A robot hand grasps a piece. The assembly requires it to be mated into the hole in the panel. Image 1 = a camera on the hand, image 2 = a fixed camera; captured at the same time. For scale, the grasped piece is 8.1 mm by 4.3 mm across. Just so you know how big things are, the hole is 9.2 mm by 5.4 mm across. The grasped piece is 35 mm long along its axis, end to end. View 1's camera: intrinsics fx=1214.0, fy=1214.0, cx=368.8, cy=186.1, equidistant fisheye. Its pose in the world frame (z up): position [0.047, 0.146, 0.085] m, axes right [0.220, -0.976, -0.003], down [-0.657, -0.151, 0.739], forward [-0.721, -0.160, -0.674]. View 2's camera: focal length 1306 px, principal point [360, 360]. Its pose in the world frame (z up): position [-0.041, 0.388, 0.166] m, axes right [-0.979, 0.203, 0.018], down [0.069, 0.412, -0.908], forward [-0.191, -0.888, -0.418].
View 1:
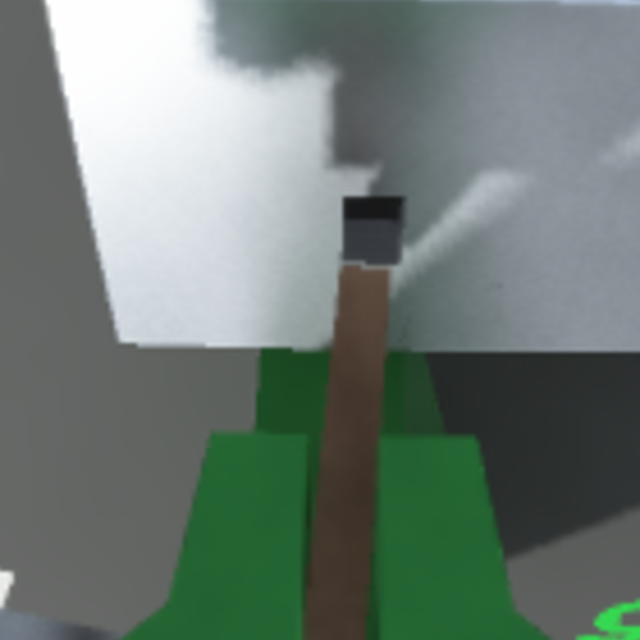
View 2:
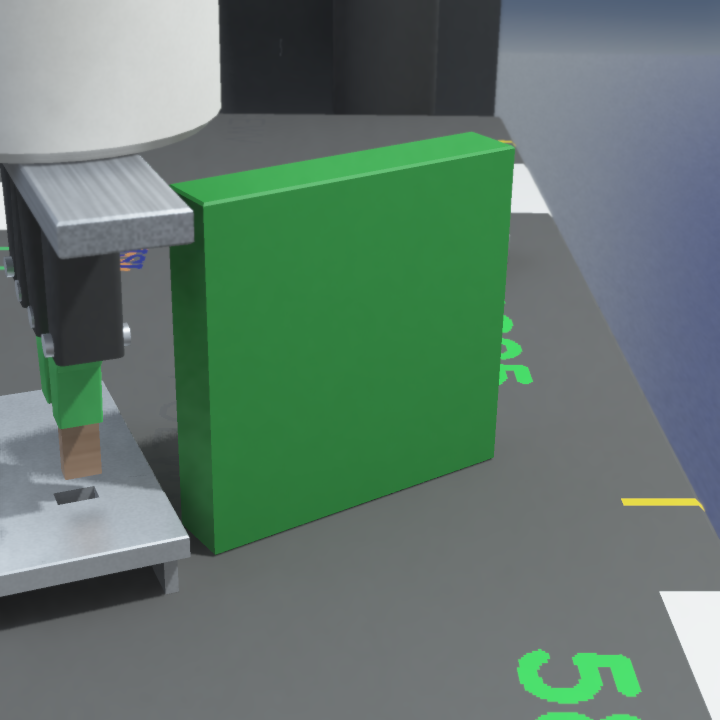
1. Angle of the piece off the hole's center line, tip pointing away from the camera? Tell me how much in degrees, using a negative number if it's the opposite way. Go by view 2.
3.5
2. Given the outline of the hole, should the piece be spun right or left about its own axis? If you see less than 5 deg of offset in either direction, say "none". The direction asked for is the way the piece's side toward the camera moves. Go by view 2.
none
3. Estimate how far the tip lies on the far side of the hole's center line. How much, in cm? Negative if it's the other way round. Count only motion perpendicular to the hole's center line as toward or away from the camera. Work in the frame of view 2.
0.0
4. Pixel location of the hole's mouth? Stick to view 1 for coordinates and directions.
[372, 231]
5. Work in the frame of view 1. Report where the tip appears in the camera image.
[364, 296]
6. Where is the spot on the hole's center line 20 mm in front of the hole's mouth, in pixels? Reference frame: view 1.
[372, 426]
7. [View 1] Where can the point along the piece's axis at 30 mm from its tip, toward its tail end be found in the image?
[336, 621]
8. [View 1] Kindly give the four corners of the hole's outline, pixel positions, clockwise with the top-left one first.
[342, 195], [405, 197], [400, 264], [341, 263]
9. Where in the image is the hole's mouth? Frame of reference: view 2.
[76, 495]
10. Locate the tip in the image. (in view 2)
[81, 471]
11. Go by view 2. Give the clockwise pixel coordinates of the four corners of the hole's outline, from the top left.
[53, 493], [94, 485], [99, 497], [57, 505]
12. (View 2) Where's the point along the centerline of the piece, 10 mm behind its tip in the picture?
[78, 433]
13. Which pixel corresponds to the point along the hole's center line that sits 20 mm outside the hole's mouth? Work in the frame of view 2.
[69, 415]
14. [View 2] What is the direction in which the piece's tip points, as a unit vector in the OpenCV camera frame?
[-0.04, 0.88, 0.47]
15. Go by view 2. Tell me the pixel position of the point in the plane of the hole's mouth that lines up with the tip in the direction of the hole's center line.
[83, 495]
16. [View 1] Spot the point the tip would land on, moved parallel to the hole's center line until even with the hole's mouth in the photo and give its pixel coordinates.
[365, 242]
